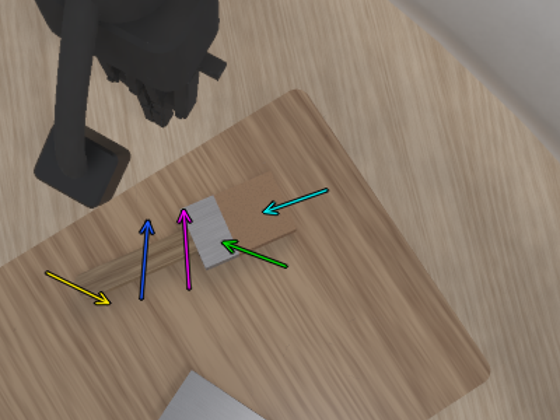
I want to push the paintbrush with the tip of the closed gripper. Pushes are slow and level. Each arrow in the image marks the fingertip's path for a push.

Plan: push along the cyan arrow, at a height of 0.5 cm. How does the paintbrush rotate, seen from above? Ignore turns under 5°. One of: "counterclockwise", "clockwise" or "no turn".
no turn

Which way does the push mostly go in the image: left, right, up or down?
left
